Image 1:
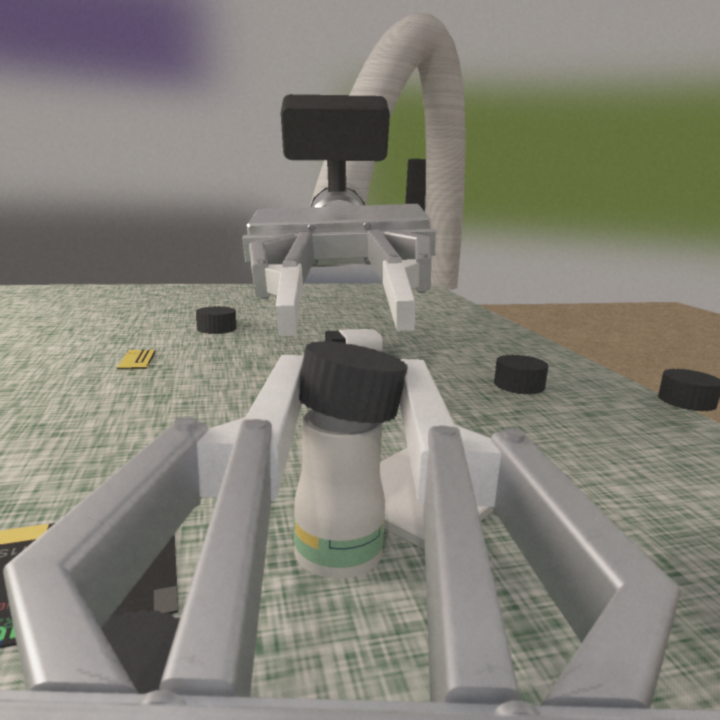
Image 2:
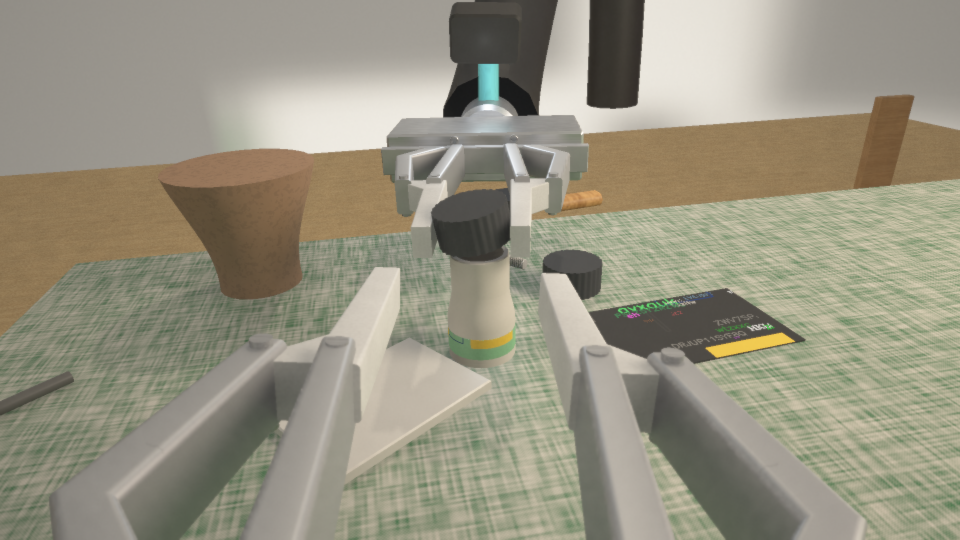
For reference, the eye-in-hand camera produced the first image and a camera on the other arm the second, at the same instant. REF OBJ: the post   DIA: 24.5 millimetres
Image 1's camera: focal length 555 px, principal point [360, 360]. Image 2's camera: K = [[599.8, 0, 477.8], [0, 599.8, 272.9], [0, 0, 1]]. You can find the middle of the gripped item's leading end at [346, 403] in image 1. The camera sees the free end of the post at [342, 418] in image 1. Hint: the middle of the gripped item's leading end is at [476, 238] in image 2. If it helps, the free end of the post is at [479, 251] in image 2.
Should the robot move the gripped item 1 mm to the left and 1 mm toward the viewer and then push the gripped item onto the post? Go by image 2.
No. That move goes the wrong way. Swing the gripped item's top 10° to the right and 4° away from the viewer, pivoting on its bottom. Move the gripped item 1 mm to the right and 1 mm toward the viewer. Then push it straight on.
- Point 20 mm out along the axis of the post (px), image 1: [344, 356]
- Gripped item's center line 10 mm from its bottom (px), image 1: [353, 372]
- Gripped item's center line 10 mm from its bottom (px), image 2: [471, 216]
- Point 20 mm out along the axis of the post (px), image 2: [477, 205]
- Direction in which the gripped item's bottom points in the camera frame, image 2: [0.20, 0.86, 0.48]
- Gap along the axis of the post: 5 mm
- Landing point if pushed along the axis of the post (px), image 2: [476, 250]
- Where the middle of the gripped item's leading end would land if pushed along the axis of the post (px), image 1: [346, 420]
